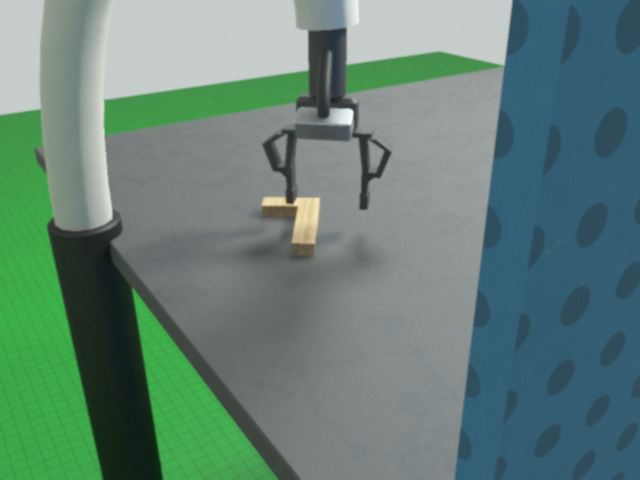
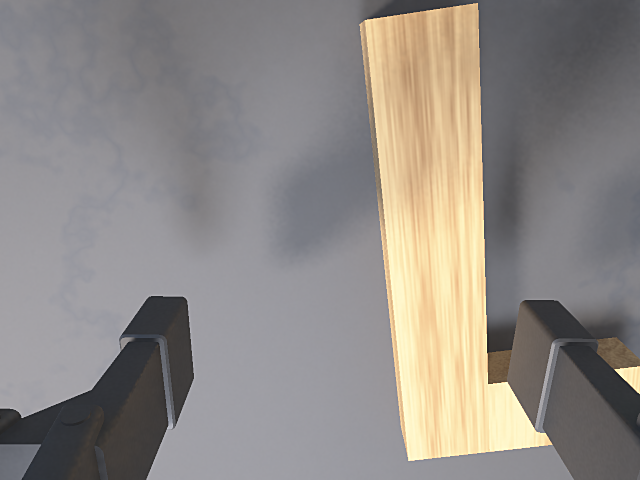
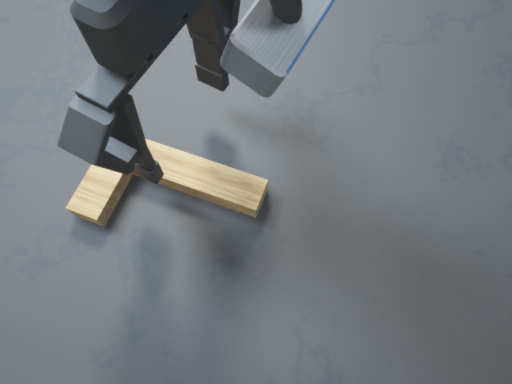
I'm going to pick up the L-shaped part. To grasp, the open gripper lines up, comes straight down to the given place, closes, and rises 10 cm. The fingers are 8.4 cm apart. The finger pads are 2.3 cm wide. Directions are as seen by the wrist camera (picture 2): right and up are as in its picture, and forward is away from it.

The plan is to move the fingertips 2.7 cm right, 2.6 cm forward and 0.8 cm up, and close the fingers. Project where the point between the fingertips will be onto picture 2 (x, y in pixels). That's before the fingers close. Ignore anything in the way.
[433, 298]

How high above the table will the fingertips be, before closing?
0.8 cm

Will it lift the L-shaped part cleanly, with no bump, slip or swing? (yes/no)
yes

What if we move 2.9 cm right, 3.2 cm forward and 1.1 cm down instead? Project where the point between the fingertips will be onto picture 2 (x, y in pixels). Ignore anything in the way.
[435, 354]

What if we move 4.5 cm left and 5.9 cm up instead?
[181, 117]

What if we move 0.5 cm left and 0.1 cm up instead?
[334, 339]

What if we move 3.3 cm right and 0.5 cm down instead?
[479, 360]

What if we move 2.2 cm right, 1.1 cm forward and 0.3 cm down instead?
[427, 343]

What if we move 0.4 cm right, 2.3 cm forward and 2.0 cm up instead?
[359, 261]
